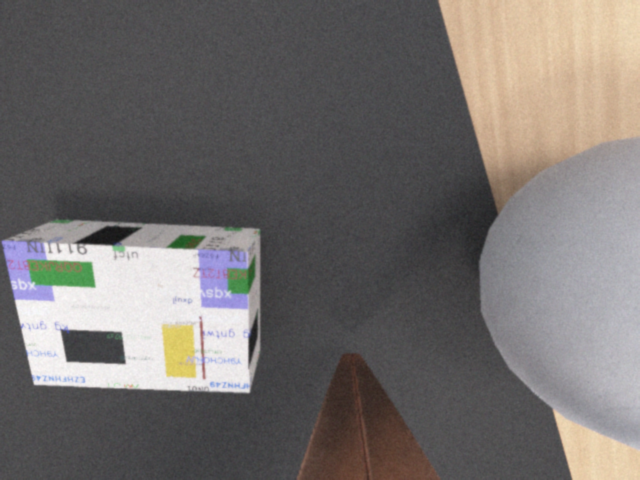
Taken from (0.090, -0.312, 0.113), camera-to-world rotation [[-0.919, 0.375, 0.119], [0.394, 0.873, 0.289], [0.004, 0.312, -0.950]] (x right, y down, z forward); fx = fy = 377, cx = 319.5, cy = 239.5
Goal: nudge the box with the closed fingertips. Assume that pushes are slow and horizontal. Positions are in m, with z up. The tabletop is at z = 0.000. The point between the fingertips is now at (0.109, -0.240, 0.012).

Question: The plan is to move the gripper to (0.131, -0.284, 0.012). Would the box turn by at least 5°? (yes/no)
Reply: yes

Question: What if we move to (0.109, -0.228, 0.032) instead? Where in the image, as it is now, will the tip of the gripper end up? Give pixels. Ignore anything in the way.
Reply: (374, 441)

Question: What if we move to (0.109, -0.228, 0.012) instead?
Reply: (364, 388)
